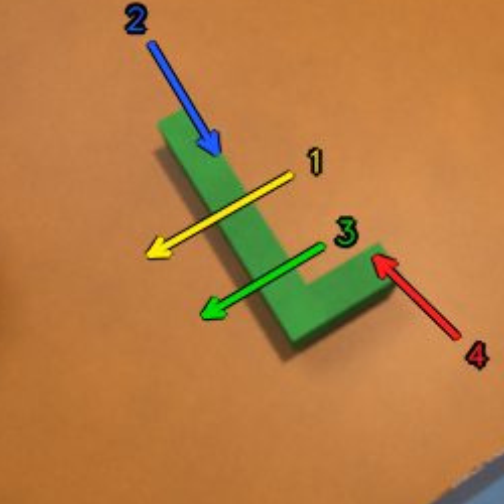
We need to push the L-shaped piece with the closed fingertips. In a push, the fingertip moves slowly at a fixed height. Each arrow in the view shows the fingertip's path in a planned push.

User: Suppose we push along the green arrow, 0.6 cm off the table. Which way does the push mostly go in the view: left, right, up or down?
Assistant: left

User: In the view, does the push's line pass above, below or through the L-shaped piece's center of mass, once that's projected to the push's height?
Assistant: Below it

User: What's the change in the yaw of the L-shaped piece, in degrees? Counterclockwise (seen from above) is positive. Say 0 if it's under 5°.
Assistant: -38
